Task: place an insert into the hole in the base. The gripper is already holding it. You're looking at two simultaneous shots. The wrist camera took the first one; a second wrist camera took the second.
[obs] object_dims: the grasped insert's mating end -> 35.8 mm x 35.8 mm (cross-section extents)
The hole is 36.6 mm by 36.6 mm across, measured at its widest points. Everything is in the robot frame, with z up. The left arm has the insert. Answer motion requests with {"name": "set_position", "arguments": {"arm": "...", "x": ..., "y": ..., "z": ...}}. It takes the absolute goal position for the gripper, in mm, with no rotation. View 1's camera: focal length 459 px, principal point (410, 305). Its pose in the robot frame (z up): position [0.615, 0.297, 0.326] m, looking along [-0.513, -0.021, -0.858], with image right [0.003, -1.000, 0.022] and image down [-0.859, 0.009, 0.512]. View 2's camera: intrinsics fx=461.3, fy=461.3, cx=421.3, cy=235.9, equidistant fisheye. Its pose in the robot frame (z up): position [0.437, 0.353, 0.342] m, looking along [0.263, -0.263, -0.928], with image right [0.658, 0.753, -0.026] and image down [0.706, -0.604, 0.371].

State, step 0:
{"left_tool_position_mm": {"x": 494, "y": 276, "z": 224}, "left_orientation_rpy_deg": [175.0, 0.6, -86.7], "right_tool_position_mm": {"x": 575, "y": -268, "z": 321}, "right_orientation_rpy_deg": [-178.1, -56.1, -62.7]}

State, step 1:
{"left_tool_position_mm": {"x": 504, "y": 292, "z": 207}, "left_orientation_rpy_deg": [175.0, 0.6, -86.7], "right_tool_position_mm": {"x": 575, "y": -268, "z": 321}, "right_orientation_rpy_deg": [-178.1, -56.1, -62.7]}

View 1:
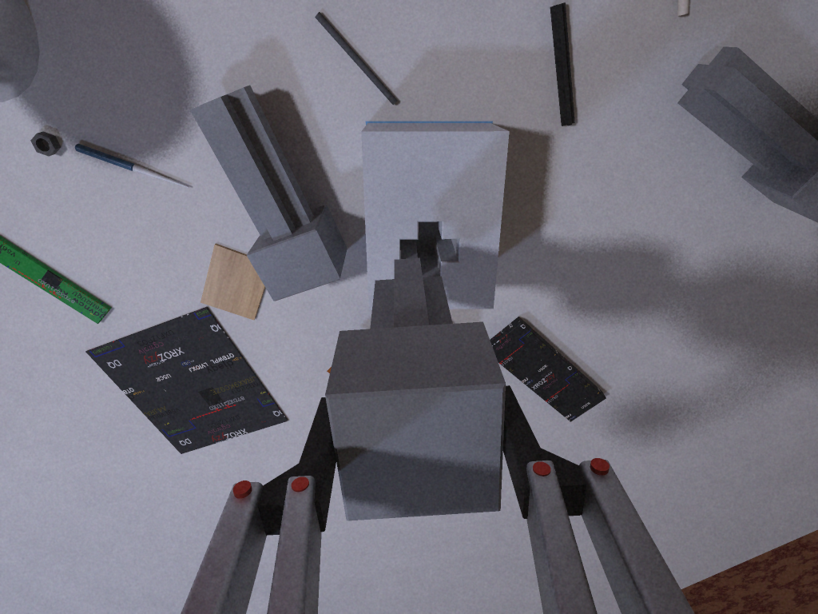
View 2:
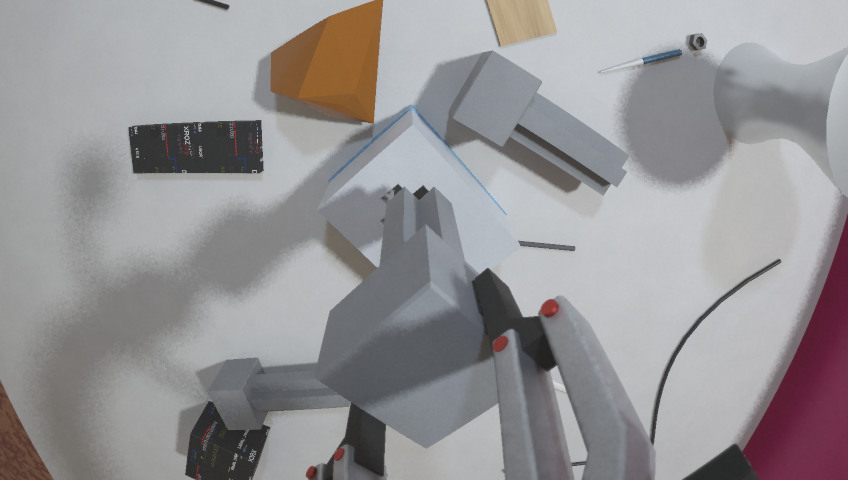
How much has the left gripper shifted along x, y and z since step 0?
{"x": 10, "y": 16, "z": -17}
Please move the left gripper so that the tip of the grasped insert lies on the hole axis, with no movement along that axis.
{"name": "set_position", "arguments": {"arm": "left", "x": 511, "y": 278, "z": 206}}
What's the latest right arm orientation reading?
[-178.1, -56.1, -62.7]
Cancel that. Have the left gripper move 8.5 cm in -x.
{"name": "set_position", "arguments": {"arm": "left", "x": 419, "y": 292, "z": 207}}
